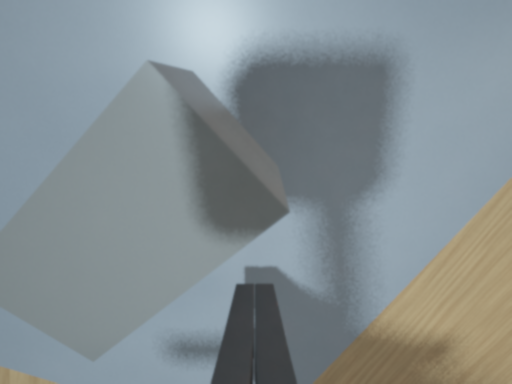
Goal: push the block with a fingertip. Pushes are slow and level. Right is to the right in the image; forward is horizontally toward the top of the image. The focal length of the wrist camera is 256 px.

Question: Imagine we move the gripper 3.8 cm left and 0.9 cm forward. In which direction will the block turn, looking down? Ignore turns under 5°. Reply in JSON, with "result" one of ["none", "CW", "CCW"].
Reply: {"result": "CW"}
